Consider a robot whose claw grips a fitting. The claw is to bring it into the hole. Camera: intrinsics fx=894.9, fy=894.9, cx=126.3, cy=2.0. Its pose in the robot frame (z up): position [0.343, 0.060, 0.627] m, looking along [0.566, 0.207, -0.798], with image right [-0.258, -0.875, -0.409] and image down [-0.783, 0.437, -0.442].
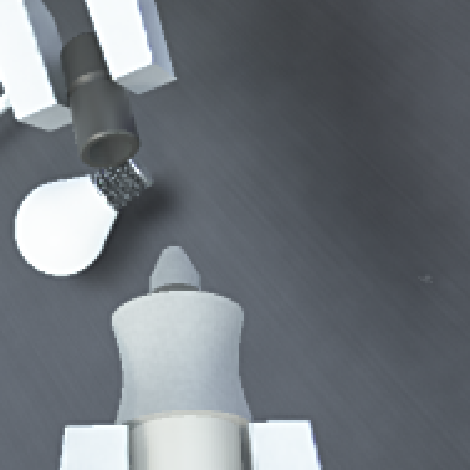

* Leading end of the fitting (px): (173, 251)
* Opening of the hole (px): (110, 151)
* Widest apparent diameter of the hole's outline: 45 px
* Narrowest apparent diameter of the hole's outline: 25 px
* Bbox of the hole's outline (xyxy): [87, 137, 132, 164]
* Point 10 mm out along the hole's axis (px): (121, 202)
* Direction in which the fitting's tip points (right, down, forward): [-0.02, -0.73, 0.68]
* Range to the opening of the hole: 15.2 cm
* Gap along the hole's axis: 23.7 mm
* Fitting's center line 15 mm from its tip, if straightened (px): (199, 352)
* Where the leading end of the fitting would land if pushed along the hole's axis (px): (139, 119)

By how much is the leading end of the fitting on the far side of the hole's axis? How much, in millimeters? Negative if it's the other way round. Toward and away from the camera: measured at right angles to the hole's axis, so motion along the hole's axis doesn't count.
-6.8

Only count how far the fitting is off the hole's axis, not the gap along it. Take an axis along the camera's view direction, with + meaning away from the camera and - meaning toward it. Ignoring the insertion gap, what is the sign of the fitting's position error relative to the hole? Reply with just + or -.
-

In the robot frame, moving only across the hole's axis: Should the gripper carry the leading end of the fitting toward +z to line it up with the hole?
No

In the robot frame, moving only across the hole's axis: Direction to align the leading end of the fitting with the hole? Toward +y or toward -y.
+y

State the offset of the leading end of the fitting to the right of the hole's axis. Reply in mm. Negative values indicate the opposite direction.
5.9

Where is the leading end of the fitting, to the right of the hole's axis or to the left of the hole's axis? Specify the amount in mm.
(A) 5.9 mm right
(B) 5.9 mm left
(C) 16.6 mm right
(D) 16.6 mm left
A

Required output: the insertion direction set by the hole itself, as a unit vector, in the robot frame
[0.99, 0.00, -0.15]

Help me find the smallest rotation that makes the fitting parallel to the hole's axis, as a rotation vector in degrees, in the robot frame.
[1, -4, 9]

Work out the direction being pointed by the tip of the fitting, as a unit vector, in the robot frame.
[0.96, -0.16, -0.21]
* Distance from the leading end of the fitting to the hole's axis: 9.1 mm
